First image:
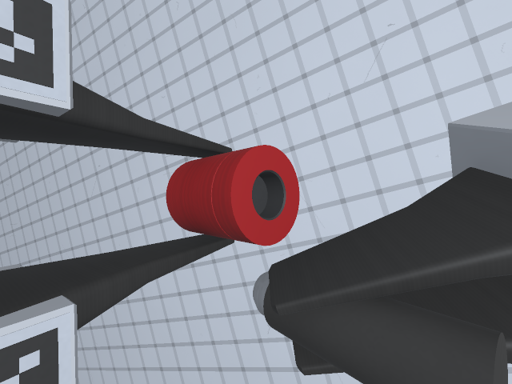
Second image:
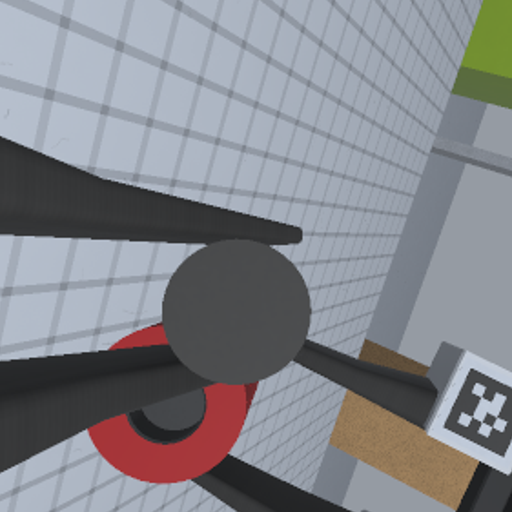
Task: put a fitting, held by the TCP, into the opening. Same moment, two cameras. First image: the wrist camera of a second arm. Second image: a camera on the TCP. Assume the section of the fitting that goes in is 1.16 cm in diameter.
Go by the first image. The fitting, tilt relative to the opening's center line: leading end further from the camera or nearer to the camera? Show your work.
Leading end at (266, 289)
30 mm back along its center line: (383, 342)
If it were straight, that would be at (389, 335)
The difference has a component of 5.1 px nearer to the camera
At about 2.12 px/mm, that's 5.1 / 2.12 = 2.4 mm
Its tail end leans asin(2.4 / 30) = 5° that way, so its leading end points further from the camera
Answer: further

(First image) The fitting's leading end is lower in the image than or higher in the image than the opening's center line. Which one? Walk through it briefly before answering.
Leading end at (266, 289), opening at (270, 194)
Gap along the axis ≈ 0.5 mm
Pushed straight in, it lands at (264, 288)
Its miss has a component of 93.5 px toward the bottom of the picture
Scale that way ≈ 3.72 px/mm
Offset = 93.5 / 3.72 = 25.1 mm
Answer: lower

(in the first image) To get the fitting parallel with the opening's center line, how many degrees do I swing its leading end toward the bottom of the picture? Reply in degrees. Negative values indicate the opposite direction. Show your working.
Leading end at (266, 289)
30 mm back along its center line: (383, 342)
If it were straight, that would be at (389, 335)
The difference has a component of 5.0 px toward the bottom of the picture
At about 6.28 px/mm, that's 5.0 / 6.28 = 0.8 mm
Its tail end leans asin(0.8 / 30) = 2° that way, so its leading end points toward the top of the picture
Answer: 2
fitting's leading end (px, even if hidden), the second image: (246, 285)
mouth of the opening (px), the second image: (165, 404)
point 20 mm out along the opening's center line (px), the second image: (131, 439)
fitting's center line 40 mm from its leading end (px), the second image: (239, 308)
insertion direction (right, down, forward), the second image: [-0.09, 0.00, 1.00]
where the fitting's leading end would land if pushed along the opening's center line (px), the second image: (246, 285)

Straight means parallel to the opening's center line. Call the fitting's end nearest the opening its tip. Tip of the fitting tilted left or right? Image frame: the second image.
Left

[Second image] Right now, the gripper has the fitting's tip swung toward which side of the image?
Left
